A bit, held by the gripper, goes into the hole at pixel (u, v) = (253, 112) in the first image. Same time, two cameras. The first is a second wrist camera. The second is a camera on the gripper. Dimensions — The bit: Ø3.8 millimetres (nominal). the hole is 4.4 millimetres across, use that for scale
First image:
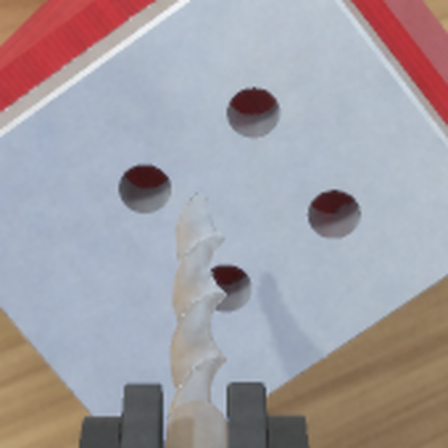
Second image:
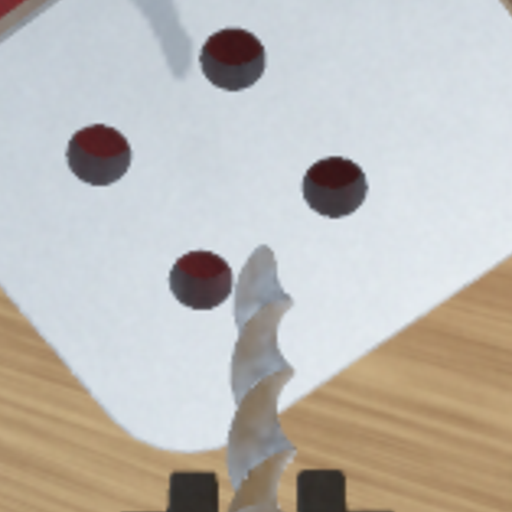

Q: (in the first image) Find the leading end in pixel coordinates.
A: (200, 214)
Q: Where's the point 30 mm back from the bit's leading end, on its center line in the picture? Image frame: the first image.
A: (197, 405)
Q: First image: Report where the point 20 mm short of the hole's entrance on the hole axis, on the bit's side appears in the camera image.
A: (259, 209)
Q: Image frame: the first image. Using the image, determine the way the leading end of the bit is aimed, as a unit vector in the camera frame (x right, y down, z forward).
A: [0.03, -0.27, 0.96]
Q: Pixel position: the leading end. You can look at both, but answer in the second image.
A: (264, 271)
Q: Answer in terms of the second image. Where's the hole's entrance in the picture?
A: (201, 280)
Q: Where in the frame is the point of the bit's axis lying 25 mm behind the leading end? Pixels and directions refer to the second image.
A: (261, 462)
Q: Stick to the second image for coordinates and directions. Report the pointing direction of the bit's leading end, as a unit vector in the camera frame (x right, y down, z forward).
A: [0.03, -0.27, 0.96]
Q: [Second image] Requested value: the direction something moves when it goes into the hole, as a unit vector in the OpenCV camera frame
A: [0.03, -0.27, 0.96]
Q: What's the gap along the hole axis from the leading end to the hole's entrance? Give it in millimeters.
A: 9.6 mm
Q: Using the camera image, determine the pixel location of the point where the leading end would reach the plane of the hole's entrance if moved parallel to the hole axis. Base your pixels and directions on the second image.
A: (265, 213)
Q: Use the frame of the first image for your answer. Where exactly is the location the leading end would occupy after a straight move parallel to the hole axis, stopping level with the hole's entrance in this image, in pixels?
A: (200, 167)
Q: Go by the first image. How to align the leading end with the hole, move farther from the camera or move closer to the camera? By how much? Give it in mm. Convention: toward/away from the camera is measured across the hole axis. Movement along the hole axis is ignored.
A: closer, 4.8 mm
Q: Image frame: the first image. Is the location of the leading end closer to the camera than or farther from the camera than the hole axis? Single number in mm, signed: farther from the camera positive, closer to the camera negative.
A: 4.8
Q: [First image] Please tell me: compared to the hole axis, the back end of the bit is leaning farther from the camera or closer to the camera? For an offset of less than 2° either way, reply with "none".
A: none
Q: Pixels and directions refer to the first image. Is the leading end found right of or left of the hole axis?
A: left
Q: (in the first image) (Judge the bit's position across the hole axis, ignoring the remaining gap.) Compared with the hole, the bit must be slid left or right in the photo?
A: Right
